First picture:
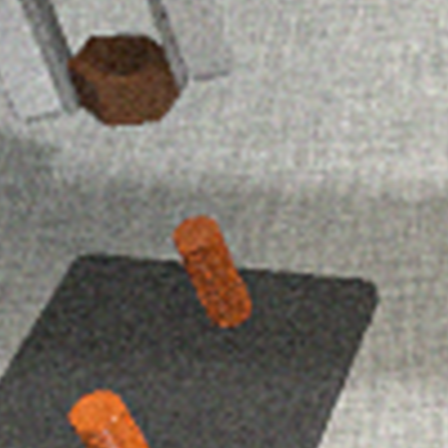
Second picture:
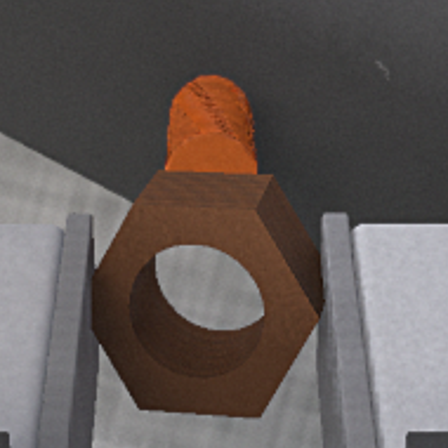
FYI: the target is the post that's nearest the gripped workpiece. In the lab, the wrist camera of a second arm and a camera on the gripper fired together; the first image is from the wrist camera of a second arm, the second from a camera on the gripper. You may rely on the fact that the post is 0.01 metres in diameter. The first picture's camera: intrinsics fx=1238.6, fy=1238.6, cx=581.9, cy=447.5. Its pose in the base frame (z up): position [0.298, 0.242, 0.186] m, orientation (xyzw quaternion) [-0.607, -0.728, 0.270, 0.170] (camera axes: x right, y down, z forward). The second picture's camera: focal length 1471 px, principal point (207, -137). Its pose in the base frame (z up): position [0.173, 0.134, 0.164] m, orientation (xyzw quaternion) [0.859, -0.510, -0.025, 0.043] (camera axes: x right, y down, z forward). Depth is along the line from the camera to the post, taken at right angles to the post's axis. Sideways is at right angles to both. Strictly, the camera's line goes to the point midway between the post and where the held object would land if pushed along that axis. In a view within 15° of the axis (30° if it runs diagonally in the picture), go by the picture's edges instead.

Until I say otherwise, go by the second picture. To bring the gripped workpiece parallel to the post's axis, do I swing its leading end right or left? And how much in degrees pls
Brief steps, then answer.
Leading end at (218, 268)
10 mm back along its center line: (191, 319)
If it were straight, that would be at (219, 319)
The difference has a component of 27.5 px left
At about 13.66 px/mm, that's 27.5 / 13.66 = 2.0 mm
Its tail end leans asin(2.0 / 10) = 12° that way, so its leading end points right
Answer: left, 12 degrees
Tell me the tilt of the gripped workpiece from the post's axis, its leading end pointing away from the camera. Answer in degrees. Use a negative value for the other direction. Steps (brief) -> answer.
Leading end at (218, 268)
10 mm back along its center line: (191, 319)
If it were straight, that would be at (219, 319)
The difference has a component of 1.1 px away from the camera
At about 13.17 px/mm, that's 1.1 / 13.17 = 0.1 mm
Its tail end leans asin(0.1 / 10) = 1° that way, so its leading end points toward the camera
Answer: -1
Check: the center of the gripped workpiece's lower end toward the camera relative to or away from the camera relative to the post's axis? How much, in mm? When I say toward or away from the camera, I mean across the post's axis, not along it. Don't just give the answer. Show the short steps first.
The second picture: leading end at (218, 268), post at (211, 177)
The first picture: leading end at (129, 100), post at (194, 231)
Let g be the gap along the axis, d the offset away from the second picture's camera, and s the offset to the right in the second picture
s ≈ 0.5 mm
In the second picture it looks 7.1 mm out along the axis: 0.31 g + 0.95 d - 0.01 s = 7.1
In the first picture it looks 25.6 mm out along the axis: 0.78 g + 0.62 d + 0.1 s = 25.6
Solving: g = 36.2 mm, d = -4.3 mm
Answer: toward, 4.3 mm
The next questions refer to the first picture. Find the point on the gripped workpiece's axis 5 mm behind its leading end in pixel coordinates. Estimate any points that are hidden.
(124, 76)
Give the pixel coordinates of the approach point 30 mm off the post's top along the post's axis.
(142, 113)
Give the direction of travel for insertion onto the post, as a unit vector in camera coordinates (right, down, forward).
[0.08, 0.60, 0.80]
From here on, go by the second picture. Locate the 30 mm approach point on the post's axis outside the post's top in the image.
(212, 288)
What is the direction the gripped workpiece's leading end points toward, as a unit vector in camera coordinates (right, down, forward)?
[0.20, -0.11, 0.97]
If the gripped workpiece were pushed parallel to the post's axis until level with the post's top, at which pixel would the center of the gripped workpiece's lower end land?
(215, 139)
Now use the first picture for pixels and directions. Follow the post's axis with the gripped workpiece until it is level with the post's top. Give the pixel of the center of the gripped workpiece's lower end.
(194, 244)
